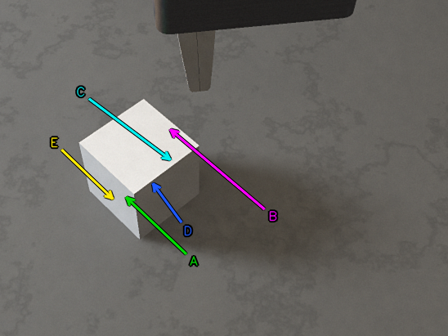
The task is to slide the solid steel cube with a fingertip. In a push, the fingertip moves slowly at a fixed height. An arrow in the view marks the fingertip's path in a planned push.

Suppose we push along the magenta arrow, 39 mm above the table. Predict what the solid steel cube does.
It slides, and turns counterclockwise by about 40° (seen from above).
